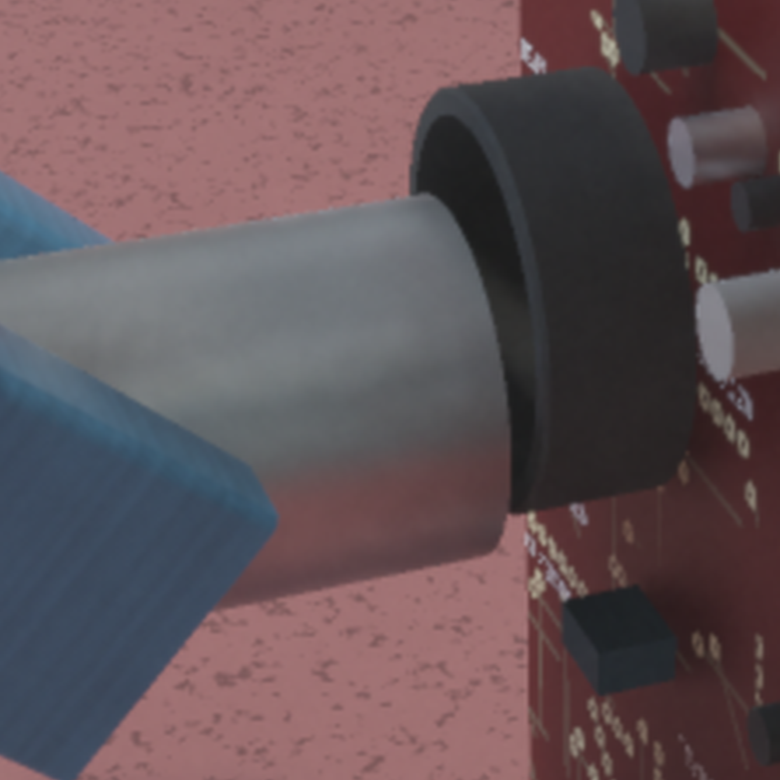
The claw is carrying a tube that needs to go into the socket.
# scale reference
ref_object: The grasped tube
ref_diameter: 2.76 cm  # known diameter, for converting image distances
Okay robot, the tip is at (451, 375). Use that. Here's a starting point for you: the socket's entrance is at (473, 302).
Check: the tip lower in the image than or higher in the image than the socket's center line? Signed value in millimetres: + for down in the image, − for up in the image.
5.1
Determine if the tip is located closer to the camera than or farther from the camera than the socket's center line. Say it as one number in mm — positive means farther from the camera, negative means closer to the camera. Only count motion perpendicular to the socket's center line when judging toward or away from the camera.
2.4
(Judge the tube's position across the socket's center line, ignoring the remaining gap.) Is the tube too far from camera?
Yes
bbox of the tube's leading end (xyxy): [396, 194, 511, 555]
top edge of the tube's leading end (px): (420, 194)
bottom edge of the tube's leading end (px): (482, 556)
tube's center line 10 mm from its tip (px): (320, 399)
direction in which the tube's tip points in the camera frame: [0.88, -0.14, 0.45]
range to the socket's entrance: 27.4 cm
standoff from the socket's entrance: 1.9 mm
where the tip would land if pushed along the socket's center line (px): (475, 370)
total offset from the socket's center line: 5.6 mm
